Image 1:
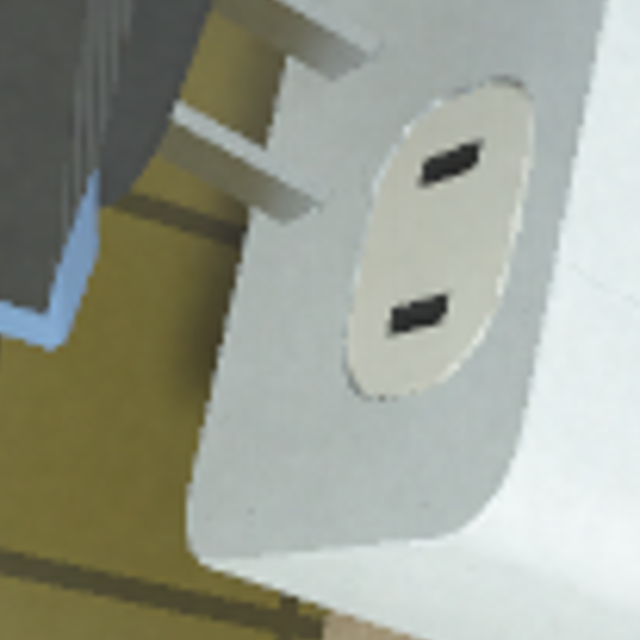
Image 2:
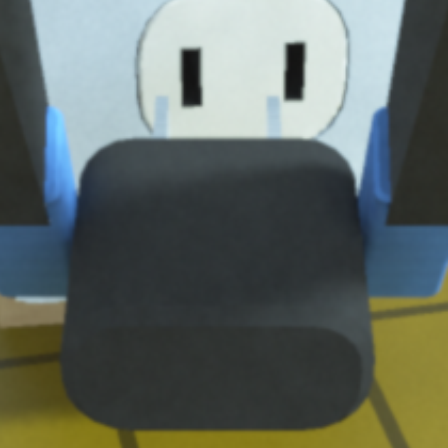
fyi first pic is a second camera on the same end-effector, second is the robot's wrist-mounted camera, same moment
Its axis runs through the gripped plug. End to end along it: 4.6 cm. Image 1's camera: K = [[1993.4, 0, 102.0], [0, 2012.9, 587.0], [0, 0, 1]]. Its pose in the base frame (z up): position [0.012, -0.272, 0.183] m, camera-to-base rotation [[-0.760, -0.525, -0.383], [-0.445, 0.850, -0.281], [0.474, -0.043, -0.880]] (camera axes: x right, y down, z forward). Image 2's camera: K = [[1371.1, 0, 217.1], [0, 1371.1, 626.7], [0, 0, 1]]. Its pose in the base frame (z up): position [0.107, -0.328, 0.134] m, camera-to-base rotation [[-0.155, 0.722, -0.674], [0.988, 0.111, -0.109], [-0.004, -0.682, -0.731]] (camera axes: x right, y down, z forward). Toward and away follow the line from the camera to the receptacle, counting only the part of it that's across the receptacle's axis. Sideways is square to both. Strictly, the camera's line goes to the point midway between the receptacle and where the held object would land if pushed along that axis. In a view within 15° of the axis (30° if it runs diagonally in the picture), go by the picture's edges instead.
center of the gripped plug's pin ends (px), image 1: (336, 135)
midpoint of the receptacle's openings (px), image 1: (433, 239)
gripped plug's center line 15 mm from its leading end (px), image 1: (172, 41)
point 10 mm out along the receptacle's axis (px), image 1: (332, 192)
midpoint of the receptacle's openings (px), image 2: (243, 75)
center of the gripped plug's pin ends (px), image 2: (217, 119)
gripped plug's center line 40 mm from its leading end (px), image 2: (217, 342)
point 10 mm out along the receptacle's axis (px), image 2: (254, 113)
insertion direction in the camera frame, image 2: [-0.12, -0.73, 0.68]
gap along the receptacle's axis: 10.8 mm
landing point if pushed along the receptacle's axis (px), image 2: (207, 77)
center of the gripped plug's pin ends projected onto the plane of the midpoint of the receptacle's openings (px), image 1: (444, 187)
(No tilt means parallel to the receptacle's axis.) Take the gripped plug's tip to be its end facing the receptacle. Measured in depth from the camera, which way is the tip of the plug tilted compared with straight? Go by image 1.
Toward the camera
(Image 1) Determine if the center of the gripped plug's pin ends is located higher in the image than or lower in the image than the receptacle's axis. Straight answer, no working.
higher
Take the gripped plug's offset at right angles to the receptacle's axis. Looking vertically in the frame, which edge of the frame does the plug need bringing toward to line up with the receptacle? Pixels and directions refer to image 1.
The bottom edge
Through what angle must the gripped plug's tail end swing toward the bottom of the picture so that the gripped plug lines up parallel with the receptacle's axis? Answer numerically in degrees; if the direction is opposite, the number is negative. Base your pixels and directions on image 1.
4
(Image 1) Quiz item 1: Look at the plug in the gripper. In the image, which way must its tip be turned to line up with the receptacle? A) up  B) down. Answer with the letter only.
A
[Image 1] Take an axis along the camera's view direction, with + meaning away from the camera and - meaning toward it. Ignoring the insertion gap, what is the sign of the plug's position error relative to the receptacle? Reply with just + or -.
+
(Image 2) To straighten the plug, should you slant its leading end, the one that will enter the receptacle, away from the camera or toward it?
away
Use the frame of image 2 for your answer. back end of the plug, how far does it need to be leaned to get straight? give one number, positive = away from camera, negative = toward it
-2°
